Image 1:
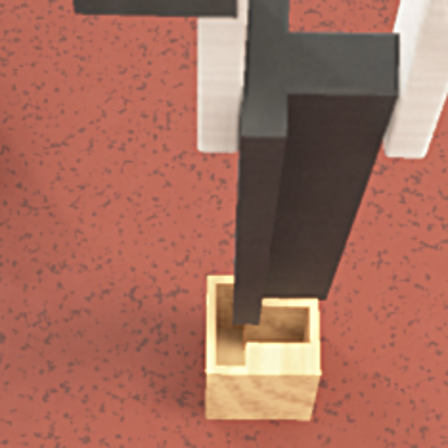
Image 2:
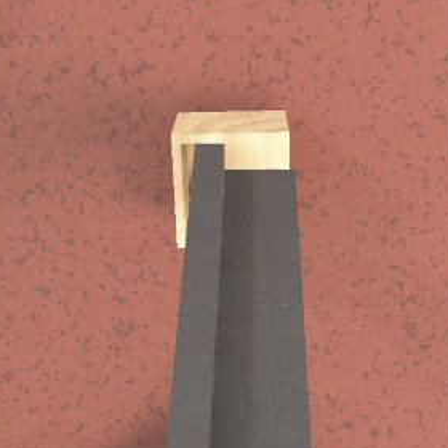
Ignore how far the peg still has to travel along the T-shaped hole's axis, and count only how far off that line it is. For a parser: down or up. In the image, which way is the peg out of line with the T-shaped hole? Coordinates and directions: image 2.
up
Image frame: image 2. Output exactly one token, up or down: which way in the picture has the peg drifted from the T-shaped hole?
up
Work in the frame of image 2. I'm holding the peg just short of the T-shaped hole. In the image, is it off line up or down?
up
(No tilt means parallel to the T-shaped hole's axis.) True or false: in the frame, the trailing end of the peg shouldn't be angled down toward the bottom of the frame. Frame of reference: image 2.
True
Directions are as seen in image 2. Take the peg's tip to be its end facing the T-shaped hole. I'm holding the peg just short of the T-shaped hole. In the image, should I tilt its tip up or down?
Down
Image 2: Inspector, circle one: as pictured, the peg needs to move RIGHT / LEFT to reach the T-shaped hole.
Left
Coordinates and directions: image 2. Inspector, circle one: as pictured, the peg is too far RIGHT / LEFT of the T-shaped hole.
Right
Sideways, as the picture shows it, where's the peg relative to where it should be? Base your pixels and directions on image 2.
Too far right
